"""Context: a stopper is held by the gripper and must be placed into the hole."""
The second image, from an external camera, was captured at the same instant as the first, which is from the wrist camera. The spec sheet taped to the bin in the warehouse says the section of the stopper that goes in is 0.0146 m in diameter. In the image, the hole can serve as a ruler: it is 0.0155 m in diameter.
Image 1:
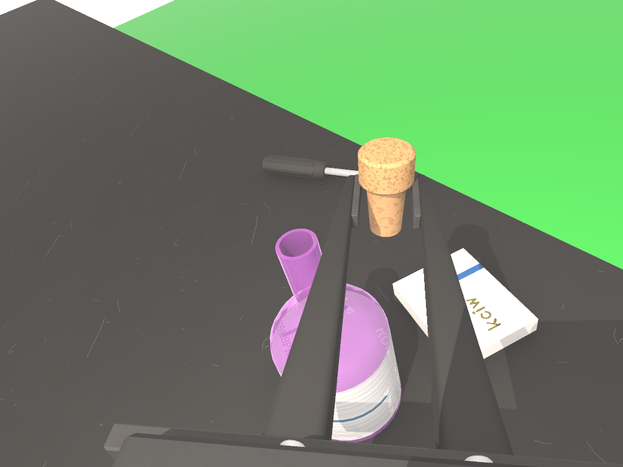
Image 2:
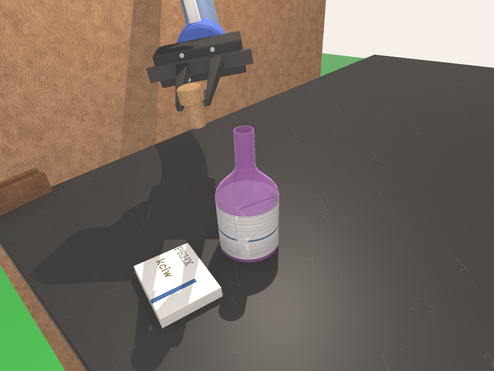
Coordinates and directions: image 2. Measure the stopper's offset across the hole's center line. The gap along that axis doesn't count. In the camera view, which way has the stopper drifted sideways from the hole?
To the left
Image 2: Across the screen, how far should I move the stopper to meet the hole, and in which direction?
39.3 mm to the right
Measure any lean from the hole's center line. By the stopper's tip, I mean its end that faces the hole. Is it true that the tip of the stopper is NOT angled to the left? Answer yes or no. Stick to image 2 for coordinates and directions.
yes
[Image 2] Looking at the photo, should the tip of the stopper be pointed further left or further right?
It should be pointed further left.
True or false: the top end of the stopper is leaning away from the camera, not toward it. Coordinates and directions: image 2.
False
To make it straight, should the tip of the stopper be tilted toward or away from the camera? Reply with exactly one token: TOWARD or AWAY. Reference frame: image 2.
TOWARD
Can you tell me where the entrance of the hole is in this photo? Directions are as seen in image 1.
(296, 243)
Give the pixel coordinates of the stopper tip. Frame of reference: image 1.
(385, 226)
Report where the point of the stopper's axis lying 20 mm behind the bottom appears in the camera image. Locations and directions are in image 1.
(386, 185)
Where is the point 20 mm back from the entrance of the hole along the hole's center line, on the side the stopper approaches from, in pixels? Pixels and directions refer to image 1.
(283, 209)
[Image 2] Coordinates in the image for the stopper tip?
(199, 125)
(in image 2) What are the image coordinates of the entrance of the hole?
(243, 129)
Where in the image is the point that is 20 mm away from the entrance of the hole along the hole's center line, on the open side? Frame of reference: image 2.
(242, 108)
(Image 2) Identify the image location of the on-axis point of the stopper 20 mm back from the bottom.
(193, 104)
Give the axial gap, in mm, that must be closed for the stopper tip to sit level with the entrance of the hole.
6.3 mm
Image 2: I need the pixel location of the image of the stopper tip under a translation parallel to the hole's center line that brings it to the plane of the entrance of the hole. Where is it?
(199, 132)
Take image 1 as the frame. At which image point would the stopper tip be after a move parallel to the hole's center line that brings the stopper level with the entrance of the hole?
(387, 237)
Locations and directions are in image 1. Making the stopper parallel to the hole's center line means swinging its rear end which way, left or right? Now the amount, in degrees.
8° left
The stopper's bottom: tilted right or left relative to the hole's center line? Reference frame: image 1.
Left
